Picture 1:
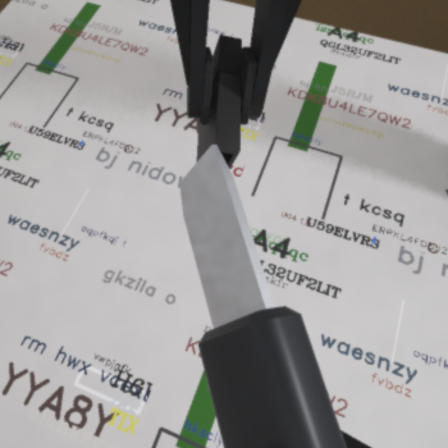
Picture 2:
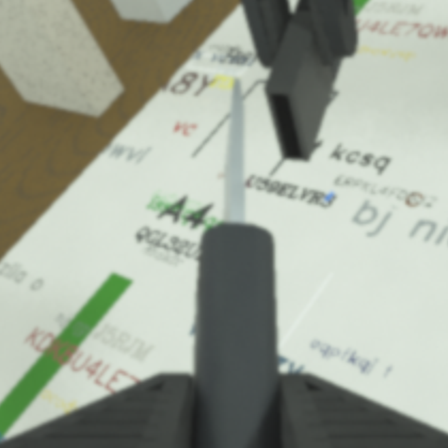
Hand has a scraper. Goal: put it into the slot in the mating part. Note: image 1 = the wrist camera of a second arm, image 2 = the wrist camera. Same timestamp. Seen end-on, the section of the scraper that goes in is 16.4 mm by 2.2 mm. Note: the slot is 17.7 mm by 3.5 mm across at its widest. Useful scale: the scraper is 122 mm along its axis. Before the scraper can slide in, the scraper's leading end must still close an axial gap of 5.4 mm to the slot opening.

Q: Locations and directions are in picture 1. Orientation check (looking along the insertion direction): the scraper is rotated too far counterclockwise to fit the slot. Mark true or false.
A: False

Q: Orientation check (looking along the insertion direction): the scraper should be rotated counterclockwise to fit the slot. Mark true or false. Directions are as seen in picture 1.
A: True

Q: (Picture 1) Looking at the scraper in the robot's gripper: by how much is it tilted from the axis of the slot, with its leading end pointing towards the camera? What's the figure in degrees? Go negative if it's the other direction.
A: 3

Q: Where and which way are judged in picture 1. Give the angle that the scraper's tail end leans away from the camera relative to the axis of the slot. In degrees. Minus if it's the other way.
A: 3

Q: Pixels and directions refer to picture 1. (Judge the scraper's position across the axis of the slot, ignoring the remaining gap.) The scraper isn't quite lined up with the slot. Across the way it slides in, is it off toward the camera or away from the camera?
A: toward

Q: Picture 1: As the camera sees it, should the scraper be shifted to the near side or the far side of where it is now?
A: the far side

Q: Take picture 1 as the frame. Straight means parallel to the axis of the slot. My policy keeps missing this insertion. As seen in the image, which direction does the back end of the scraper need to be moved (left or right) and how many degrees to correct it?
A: Left, 17 degrees
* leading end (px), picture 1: (196, 165)
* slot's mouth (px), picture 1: (215, 174)
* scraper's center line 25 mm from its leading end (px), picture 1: (228, 272)
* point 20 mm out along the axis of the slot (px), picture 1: (212, 248)
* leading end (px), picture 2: (233, 107)
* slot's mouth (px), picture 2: (287, 127)
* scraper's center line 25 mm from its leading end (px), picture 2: (233, 212)
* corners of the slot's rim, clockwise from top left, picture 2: (270, 93), (287, 94), (302, 158), (286, 157)
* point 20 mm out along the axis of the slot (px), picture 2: (258, 208)
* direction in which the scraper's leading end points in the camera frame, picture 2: [0.00, -0.78, 0.62]
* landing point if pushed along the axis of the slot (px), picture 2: (242, 87)
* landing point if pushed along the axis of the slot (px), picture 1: (197, 144)

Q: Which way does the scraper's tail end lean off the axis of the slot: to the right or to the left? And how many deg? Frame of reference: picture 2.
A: right, 15 degrees
